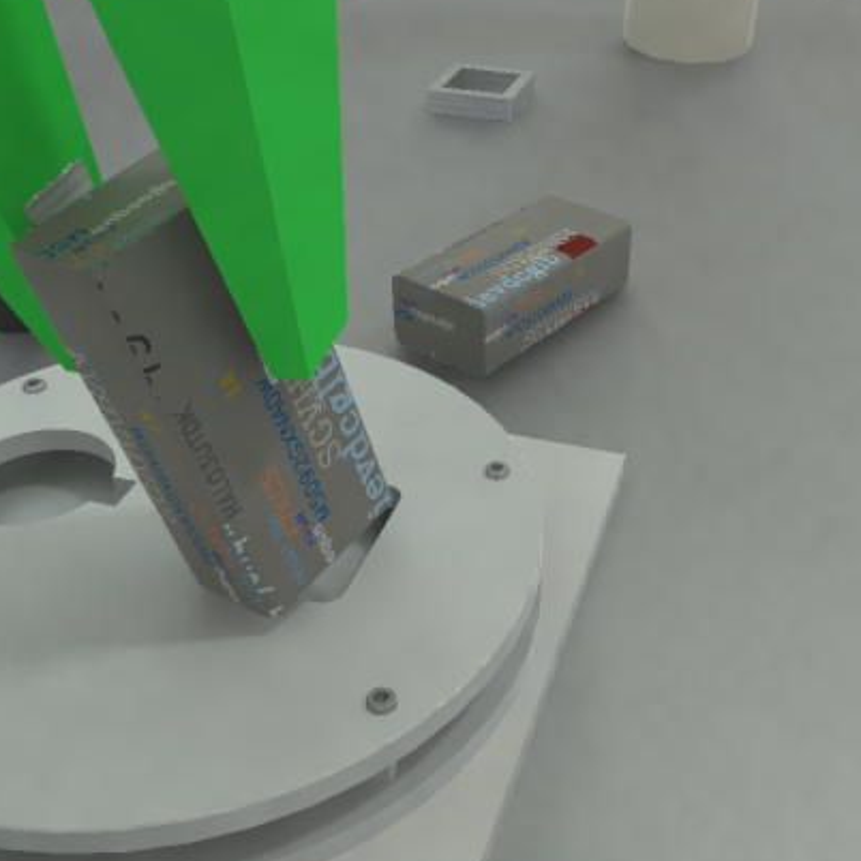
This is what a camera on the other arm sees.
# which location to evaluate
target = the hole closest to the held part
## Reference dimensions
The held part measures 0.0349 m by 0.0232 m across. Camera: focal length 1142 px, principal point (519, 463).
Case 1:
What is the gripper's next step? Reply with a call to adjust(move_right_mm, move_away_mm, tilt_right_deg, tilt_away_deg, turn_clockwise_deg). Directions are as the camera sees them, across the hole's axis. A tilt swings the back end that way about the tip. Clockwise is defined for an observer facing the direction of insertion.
adjust(3.7, 8.5, 13, 1, -20)

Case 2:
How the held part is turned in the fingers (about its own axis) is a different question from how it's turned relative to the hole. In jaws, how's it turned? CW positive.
+21°

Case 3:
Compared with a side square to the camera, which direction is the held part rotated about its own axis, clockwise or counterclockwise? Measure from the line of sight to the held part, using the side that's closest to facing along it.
counterclockwise
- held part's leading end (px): (296, 539)
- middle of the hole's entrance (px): (314, 531)
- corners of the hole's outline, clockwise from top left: (296, 467), (407, 488), (336, 606), (212, 579)
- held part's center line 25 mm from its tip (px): (249, 439)
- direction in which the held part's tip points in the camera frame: [0.21, 0.75, 0.63]
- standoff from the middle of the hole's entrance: 6 mm
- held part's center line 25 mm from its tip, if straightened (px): (281, 431)
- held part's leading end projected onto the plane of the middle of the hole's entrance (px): (299, 562)
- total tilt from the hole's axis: 13°
